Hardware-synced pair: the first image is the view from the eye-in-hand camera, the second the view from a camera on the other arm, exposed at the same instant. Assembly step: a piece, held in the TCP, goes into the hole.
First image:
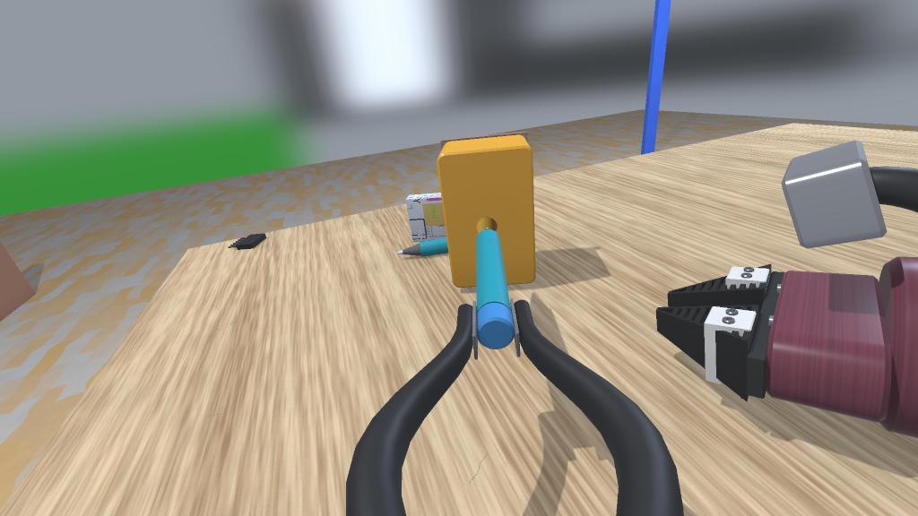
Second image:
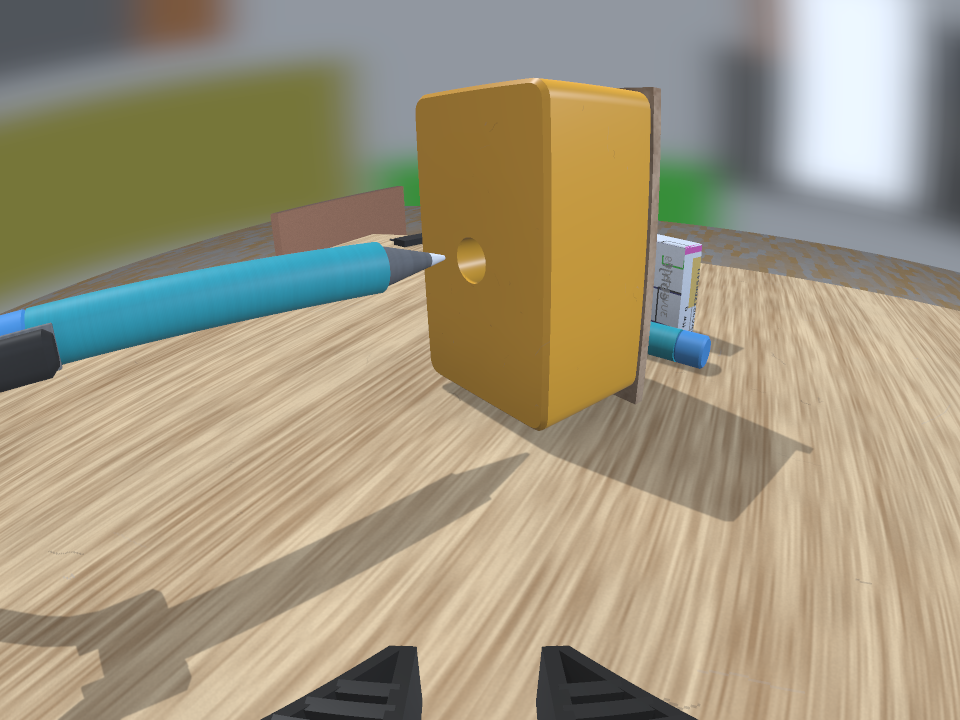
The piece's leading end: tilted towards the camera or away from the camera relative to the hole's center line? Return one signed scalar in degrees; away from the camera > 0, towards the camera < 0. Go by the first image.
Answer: +4
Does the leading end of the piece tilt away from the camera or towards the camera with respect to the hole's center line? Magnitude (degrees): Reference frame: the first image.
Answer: 4° away
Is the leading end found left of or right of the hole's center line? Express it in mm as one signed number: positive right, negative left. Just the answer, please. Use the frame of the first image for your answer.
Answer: 0
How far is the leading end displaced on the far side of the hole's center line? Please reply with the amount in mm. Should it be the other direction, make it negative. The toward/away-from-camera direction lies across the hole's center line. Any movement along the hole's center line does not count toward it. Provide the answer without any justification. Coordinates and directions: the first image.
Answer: -3
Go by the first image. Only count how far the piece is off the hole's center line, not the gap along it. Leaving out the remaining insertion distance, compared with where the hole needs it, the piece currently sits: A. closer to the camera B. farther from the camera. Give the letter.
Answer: A
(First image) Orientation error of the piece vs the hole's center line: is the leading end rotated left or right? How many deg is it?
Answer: 1° left
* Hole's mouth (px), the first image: (486, 227)
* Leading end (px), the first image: (487, 228)
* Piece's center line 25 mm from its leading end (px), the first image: (488, 241)
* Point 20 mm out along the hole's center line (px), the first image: (487, 237)
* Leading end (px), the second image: (443, 257)
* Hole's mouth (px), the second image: (470, 260)
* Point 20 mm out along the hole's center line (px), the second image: (417, 272)
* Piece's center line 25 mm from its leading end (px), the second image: (371, 268)
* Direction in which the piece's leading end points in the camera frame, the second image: [0.77, -0.23, 0.59]
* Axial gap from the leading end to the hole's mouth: 10 mm
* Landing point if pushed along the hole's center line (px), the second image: (471, 252)
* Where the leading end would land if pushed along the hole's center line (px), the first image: (487, 223)
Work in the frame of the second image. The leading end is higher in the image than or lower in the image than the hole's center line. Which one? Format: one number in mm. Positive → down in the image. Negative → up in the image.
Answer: -3
